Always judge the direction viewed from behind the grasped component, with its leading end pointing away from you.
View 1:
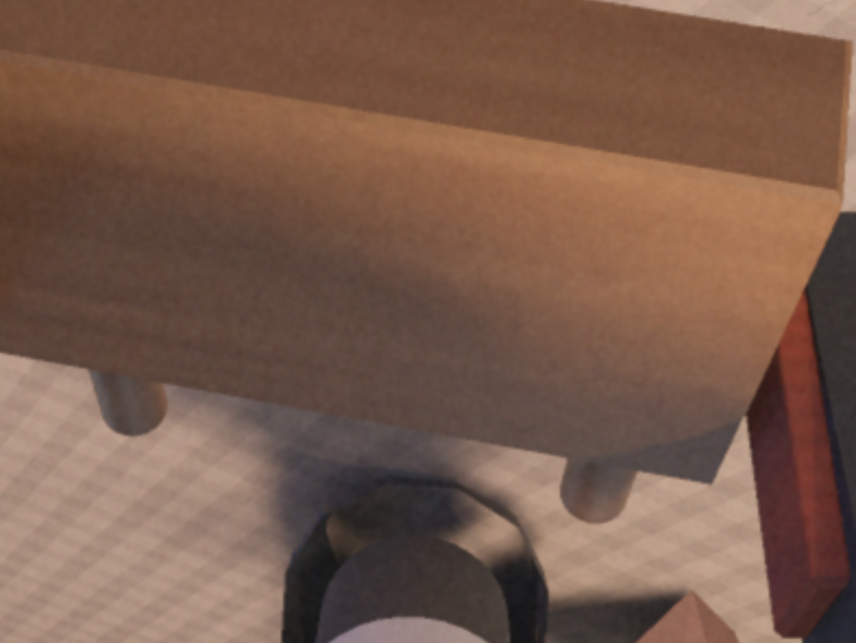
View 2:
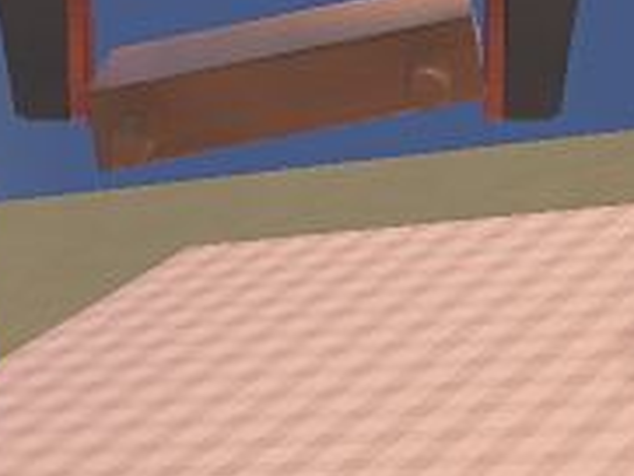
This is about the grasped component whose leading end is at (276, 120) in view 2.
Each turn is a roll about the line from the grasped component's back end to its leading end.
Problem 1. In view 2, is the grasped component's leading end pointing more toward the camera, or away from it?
toward

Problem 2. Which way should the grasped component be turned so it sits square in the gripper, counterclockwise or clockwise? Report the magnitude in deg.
11° counterclockwise

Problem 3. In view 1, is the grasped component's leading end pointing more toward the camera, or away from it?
away
